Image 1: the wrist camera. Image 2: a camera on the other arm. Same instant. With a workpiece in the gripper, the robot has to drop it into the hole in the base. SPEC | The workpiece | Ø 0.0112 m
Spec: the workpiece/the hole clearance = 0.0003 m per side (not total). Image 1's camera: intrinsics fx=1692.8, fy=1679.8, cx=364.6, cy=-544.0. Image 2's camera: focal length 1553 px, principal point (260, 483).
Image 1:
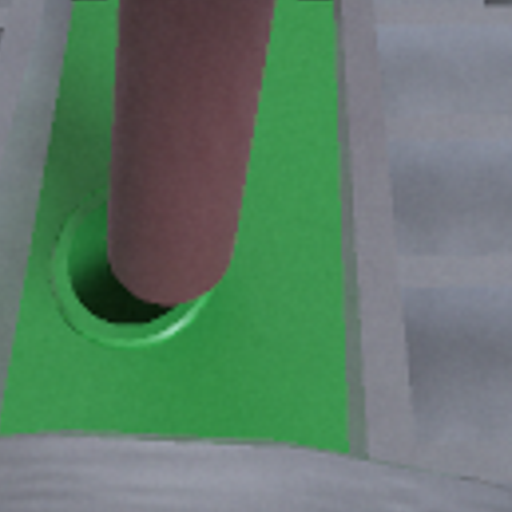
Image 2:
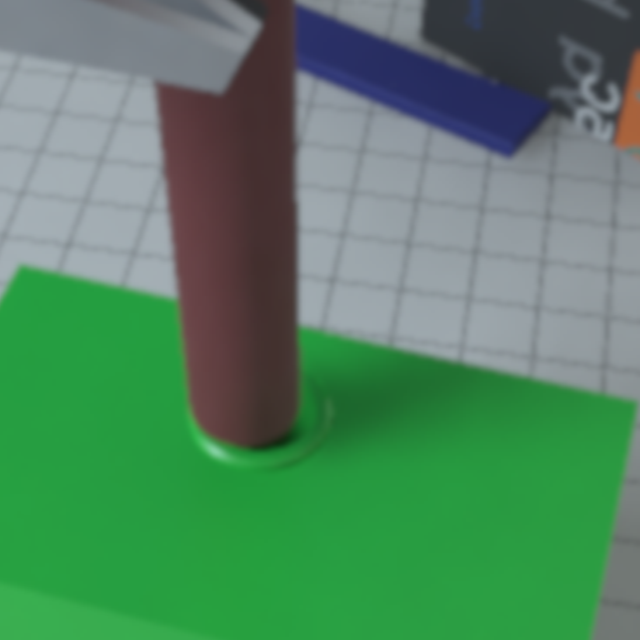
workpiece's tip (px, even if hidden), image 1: (170, 243)
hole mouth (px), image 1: (134, 257)
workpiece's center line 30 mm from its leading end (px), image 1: (189, 73)
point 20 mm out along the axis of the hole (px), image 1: (121, 150)
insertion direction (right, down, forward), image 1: [-0.04, 0.75, 0.66]
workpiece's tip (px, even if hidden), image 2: (245, 406)
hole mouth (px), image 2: (259, 408)
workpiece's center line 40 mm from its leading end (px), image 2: (226, 101)
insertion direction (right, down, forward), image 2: [-0.01, 0.63, 0.78]
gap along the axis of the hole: 3.7 mm
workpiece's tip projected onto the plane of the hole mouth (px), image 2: (245, 430)
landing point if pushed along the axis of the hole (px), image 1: (172, 261)

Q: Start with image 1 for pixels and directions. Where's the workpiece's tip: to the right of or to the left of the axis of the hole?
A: right

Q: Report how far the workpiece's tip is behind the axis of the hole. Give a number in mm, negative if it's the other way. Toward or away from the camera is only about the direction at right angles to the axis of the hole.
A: -1.0

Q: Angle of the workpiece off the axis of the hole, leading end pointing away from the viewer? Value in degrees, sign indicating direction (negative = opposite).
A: 1

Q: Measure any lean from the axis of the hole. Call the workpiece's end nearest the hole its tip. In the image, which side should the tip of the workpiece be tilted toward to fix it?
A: Right

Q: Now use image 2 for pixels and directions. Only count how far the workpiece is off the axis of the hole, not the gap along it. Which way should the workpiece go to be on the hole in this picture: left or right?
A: right

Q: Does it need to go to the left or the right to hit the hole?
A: right

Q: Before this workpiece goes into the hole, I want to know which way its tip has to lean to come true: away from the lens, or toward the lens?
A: Toward the lens

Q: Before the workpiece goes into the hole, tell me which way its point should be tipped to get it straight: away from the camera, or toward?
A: Toward
